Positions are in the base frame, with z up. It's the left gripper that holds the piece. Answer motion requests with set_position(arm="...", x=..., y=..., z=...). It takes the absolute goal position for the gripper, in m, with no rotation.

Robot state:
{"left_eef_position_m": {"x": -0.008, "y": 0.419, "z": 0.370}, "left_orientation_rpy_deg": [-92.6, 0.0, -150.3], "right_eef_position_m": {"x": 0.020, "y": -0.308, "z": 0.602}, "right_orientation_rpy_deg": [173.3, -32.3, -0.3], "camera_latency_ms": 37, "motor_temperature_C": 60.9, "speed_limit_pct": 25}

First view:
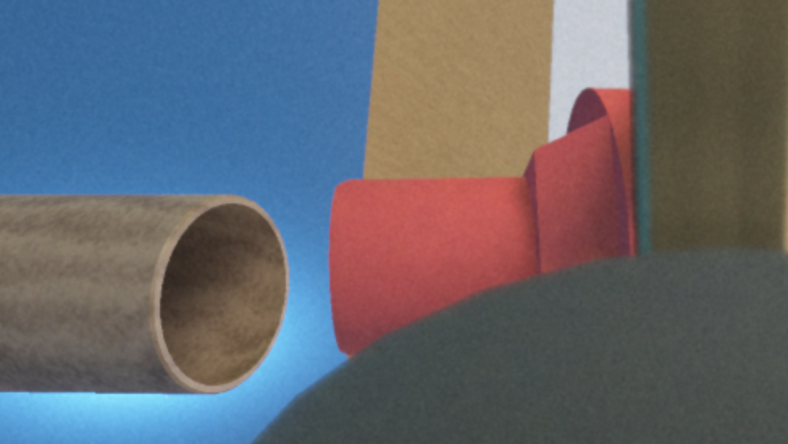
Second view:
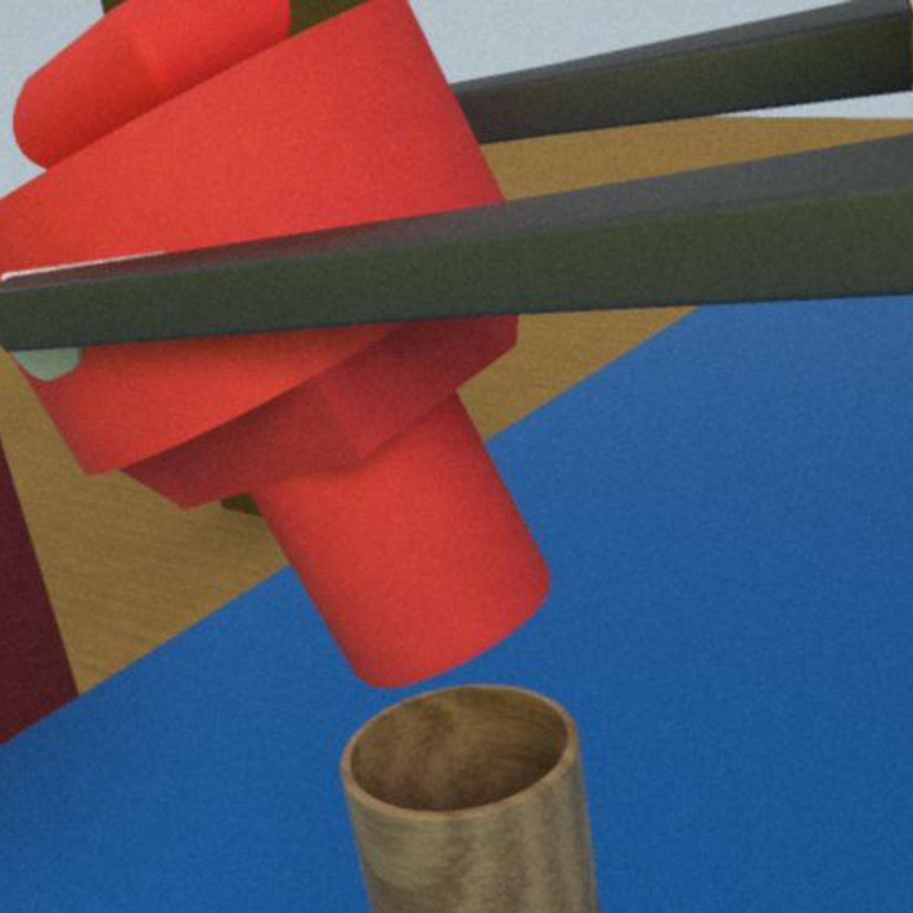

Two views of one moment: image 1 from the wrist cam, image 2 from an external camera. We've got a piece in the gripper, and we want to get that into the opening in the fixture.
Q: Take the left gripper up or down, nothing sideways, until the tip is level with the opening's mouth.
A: set_position(arm="left", x=-0.008, y=0.419, z=0.348)
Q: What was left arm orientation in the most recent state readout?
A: [-92.6, 0.0, -150.3]
